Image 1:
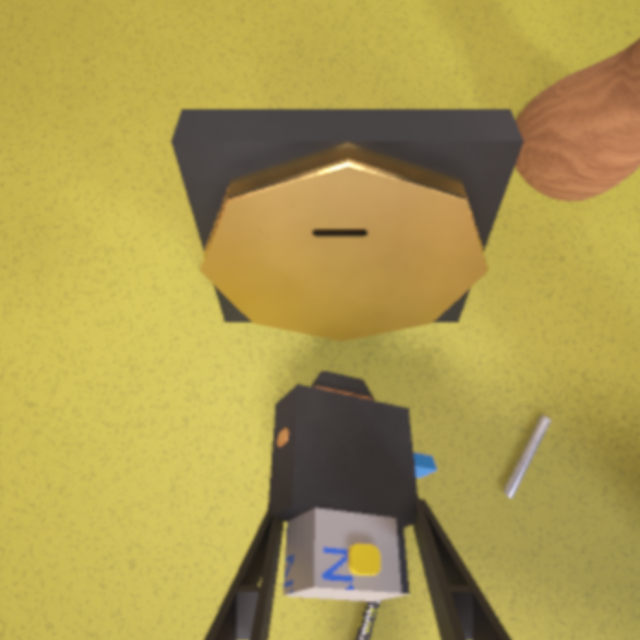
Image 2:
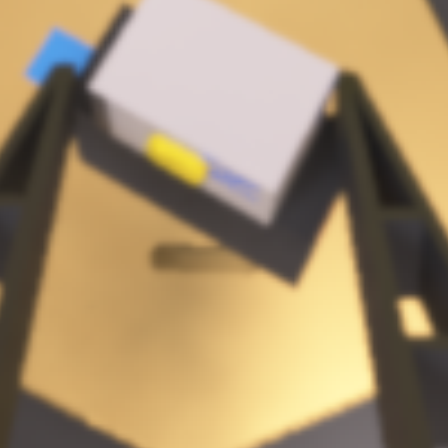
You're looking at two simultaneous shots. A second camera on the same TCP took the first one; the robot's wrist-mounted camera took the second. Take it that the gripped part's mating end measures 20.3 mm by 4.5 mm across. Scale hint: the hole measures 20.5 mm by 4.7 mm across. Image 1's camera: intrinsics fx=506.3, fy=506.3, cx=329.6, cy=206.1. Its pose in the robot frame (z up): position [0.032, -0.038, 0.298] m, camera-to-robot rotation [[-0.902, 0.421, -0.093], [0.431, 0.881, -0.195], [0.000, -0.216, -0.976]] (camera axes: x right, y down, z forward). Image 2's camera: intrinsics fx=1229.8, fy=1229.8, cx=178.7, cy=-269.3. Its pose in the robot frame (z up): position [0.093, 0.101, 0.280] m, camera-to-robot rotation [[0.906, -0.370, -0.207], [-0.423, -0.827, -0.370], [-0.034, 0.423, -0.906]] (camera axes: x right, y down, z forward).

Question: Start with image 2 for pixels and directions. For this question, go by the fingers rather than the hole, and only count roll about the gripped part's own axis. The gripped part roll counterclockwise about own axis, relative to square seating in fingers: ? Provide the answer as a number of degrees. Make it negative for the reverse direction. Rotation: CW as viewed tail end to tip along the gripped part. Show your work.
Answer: Across its tip, its midline runs from (167, 167) to (252, 217)
Square in the fingers, that would run from (160, 190) to (258, 193)
So it's rolled about 28° clockwise
Final answer: -28

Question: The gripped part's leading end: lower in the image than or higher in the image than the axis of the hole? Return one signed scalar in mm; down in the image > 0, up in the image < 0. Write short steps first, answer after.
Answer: Tip at (209, 192), hole at (205, 259)
Gap along the axis ≈ 55.4 mm
Pushed straight in, it lands at (206, 270)
Its miss has a component of 10.9 px down in the image
Scale that way ≈ 5.86 px/mm
Offset = 10.9 / 5.86 = 1.9 mm
Final answer: 1.9

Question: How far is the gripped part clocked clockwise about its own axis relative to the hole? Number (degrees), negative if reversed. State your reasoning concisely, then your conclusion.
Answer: Across its tip, its midline runs from (167, 167) to (252, 217)
Matched to the hole, that would run from (160, 190) to (258, 193)
So it's rolled about 28° clockwise
Final answer: 28

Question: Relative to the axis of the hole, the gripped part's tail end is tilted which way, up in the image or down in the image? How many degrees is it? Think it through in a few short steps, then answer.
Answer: Tip at (209, 192)
30 mm back along its center line: (212, 130)
If it were straight, that would be at (212, 130)
The difference has a component of 0.0 px up in the image
At about 8.07 px/mm, that's 0.0 / 8.07 = 0.0 mm
Its tail end leans asin(0.0 / 30) = 0° that way
Final answer: 0 deg
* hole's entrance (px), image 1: (340, 232)
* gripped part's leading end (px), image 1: (342, 377)
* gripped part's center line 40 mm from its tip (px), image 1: (344, 542)
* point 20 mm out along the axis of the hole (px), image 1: (340, 278)
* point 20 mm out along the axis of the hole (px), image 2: (206, 234)
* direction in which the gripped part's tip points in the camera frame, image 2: [0.01, 0.57, 0.82]
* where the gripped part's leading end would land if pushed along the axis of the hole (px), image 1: (339, 229)

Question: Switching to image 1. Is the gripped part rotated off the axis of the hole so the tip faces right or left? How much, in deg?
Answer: 0 deg
